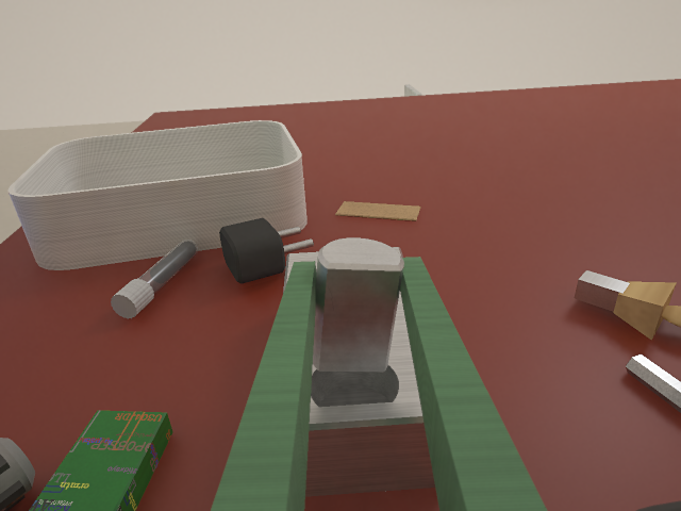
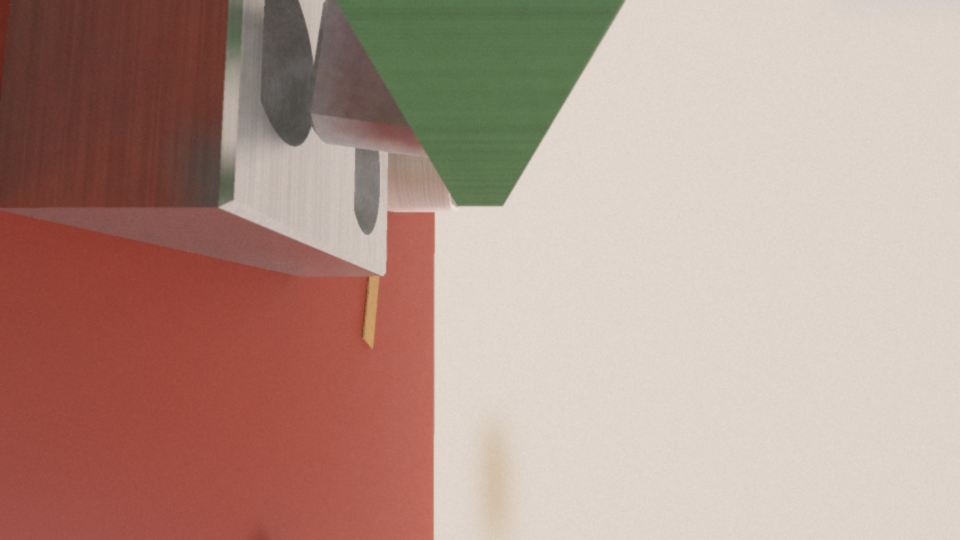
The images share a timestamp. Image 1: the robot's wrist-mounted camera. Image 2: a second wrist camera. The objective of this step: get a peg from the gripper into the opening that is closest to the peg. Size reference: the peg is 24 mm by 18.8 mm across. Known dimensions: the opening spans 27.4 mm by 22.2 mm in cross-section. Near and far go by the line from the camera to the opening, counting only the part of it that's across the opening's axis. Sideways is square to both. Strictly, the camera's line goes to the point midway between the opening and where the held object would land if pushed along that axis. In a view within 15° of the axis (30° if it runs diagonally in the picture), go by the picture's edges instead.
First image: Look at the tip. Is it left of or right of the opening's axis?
Left
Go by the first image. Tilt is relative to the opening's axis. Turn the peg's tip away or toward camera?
away
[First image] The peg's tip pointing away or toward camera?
toward
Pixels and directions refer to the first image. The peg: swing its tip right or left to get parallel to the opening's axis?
Right
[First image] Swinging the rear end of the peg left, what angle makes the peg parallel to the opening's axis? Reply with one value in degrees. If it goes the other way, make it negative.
7
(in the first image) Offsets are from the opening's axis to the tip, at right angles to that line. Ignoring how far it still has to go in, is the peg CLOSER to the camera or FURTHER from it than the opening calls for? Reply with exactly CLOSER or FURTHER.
FURTHER
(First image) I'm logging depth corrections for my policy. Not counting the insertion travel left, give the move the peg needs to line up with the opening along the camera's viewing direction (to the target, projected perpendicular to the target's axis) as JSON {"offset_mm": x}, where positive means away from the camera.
{"offset_mm": -5.9}
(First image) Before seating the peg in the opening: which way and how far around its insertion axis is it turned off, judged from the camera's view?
counterclockwise 2°
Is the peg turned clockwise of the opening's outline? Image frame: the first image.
No.
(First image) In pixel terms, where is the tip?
x=349, y=359
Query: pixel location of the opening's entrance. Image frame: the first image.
x=353, y=383
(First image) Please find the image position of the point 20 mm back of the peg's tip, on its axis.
x=355, y=305
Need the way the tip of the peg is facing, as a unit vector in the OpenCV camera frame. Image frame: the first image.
[-0.08, 0.89, 0.45]
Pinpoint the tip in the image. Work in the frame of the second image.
x=325, y=73
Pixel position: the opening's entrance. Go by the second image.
x=286, y=59
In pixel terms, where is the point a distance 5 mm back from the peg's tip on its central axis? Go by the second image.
x=353, y=77
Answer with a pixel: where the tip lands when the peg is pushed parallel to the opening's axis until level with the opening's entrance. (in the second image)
x=300, y=73
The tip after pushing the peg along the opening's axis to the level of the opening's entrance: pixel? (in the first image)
x=349, y=370
